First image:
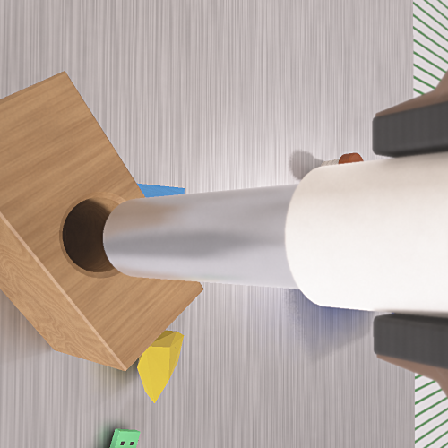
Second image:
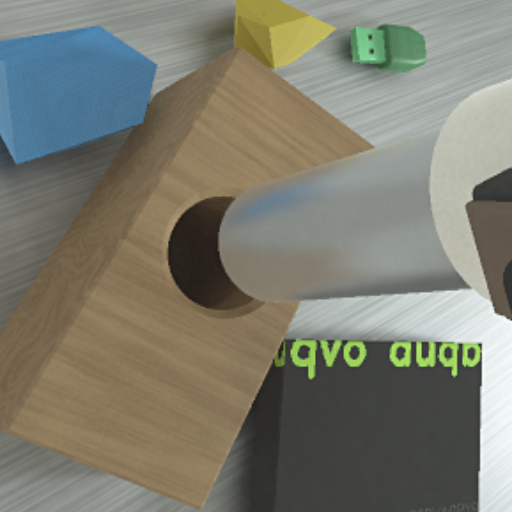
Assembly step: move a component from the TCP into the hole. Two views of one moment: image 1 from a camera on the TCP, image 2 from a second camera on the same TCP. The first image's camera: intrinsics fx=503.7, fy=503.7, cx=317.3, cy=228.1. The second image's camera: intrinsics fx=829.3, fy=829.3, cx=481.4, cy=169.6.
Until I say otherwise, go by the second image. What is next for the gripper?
Shift the component 1 mm down in the image and 1 mm towards the camera. Then guide it straight in.

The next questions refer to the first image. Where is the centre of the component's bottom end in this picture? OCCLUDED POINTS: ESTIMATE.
[136, 237]

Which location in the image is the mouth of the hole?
[103, 234]

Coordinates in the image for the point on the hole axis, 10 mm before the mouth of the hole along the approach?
[117, 234]

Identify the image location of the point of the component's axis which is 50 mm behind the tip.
[238, 236]

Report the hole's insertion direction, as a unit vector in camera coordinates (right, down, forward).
[-0.78, 0.01, 0.62]

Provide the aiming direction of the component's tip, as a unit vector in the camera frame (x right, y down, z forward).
[-0.79, 0.02, 0.61]

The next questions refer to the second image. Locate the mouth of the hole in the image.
[227, 252]

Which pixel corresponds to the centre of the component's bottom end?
[272, 242]

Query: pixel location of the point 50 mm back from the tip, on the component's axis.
[398, 219]

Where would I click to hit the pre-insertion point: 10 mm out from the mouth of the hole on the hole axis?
[245, 249]

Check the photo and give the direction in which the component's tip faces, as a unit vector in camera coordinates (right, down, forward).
[-0.64, 0.15, 0.75]

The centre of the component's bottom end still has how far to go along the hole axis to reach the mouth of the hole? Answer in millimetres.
22 mm

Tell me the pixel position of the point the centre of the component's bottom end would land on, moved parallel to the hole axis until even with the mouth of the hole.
[231, 249]

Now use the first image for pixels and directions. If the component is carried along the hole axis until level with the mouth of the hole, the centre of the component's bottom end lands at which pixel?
[104, 237]
